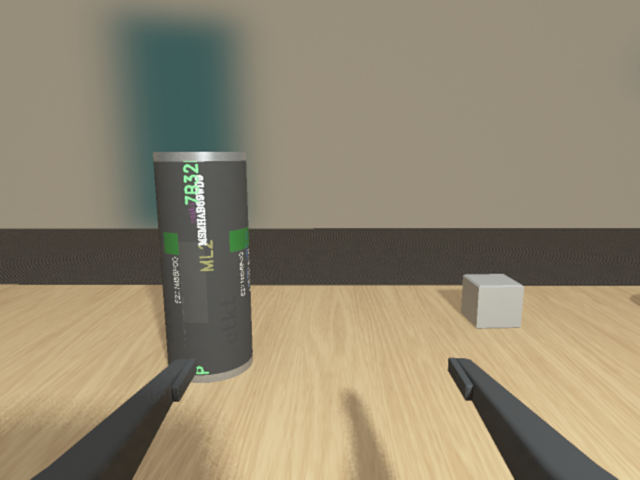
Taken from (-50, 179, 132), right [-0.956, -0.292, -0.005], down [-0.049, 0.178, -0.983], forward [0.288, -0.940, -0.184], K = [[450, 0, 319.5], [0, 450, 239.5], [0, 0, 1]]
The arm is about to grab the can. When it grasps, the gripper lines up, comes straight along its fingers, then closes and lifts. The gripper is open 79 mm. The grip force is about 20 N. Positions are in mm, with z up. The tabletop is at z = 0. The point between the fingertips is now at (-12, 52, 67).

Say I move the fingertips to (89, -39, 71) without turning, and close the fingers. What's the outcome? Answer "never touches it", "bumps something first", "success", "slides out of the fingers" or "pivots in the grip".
slides out of the fingers

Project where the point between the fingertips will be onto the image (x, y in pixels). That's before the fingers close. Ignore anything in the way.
(197, 263)

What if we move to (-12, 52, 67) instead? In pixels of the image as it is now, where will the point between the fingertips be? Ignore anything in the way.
(322, 364)

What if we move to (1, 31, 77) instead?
(305, 308)

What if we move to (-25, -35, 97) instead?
(400, 228)

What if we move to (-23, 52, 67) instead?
(358, 369)
